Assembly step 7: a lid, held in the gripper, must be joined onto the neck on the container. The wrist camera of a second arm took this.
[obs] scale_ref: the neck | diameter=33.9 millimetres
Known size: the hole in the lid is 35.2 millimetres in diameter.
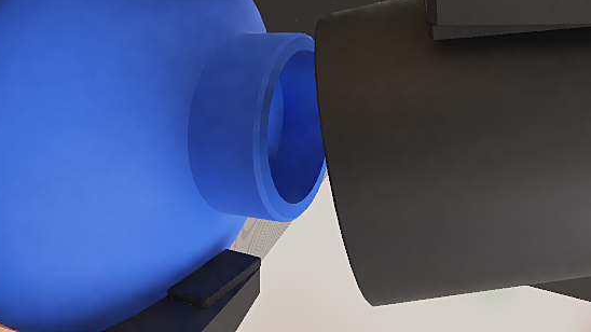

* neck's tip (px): (304, 124)
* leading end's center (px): (351, 147)
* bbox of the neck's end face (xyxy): [259, 36, 333, 217]
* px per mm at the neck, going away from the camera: 2.2
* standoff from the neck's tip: 12 mm
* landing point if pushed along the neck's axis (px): (275, 141)
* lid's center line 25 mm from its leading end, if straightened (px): (539, 163)
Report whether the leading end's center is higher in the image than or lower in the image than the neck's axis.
lower
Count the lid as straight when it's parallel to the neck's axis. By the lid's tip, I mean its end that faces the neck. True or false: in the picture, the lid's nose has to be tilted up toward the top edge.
True
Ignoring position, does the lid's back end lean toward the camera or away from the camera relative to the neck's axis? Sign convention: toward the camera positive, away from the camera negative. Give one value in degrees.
-8
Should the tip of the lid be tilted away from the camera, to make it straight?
Yes
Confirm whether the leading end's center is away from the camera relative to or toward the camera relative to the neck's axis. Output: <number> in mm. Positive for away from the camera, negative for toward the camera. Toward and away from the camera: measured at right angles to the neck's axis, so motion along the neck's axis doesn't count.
-11
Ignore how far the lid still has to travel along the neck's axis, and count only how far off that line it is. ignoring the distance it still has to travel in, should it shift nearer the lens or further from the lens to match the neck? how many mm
further from the lens, 11 mm
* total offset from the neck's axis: 11 mm
